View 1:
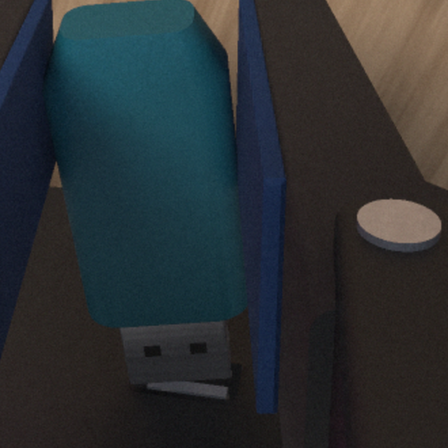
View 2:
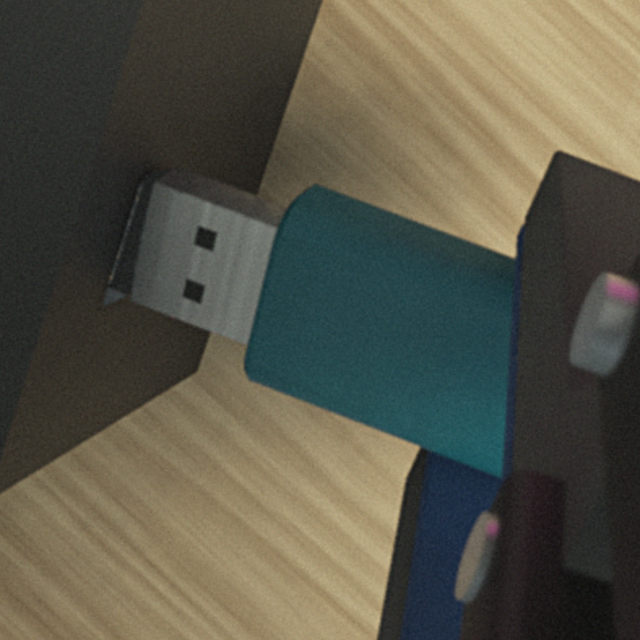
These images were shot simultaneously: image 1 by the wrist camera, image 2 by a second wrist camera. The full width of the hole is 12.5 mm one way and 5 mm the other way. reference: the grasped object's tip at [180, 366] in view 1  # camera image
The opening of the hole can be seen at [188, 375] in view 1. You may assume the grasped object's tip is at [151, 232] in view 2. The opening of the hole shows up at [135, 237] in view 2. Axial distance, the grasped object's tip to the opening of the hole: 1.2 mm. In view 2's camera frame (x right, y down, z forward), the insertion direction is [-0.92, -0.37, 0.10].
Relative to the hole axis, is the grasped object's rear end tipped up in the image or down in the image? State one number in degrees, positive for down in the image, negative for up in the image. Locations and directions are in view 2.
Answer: -2

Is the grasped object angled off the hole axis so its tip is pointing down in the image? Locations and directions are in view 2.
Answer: Yes

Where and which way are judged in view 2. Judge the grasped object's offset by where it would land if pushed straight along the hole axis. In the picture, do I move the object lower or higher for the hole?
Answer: Move it lower in the picture.

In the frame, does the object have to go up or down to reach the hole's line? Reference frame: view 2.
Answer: It has to go down in the frame.

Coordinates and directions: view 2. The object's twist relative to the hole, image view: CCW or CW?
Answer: CCW

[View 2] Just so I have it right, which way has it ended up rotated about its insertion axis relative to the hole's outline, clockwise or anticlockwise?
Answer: Anticlockwise

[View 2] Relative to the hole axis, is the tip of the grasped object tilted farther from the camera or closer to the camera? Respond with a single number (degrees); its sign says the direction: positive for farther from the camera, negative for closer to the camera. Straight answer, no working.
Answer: -1
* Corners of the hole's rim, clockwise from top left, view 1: [143, 351], [243, 364], [235, 401], [132, 386]
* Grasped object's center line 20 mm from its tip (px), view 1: [162, 243]
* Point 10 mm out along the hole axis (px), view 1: [181, 319]
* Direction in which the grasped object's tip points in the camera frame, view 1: [0.09, 0.87, 0.49]
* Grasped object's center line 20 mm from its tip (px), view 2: [362, 312]
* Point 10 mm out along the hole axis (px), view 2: [237, 280]
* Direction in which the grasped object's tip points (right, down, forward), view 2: [-0.94, -0.35, 0.08]
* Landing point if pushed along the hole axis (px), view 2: [139, 227]
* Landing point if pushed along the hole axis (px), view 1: [181, 373]

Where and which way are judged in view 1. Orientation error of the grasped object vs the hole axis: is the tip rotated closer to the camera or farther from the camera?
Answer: Closer

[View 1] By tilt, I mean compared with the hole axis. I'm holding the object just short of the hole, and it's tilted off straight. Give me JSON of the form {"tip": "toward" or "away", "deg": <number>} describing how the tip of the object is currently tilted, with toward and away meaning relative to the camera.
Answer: {"tip": "toward", "deg": 2}
